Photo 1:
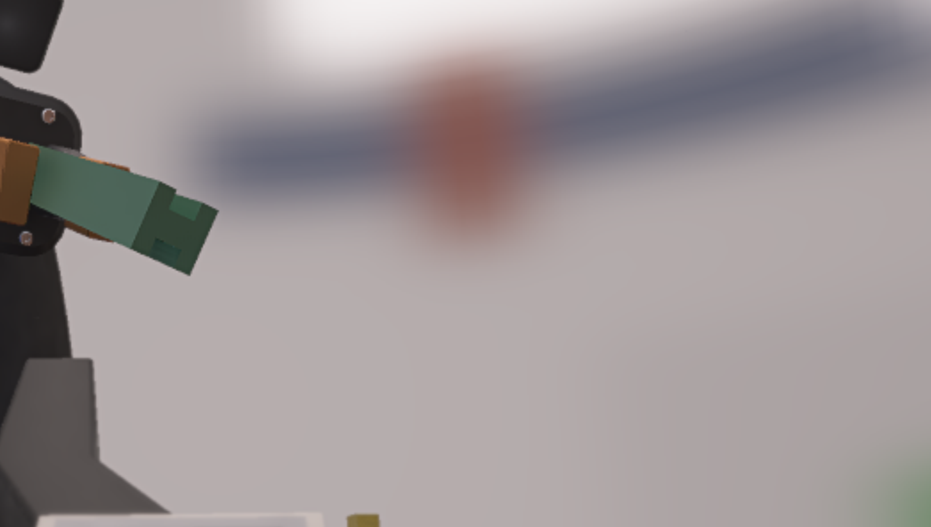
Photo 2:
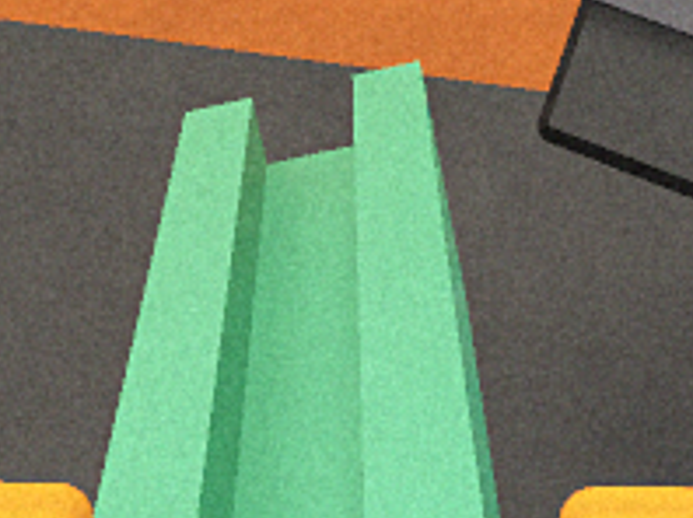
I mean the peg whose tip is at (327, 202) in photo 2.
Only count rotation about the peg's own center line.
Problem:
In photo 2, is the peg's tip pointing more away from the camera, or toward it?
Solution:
away
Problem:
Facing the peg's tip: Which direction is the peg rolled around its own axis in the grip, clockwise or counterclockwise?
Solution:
clockwise
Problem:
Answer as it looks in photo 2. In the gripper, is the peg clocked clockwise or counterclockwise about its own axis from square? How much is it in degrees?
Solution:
13 degrees counterclockwise
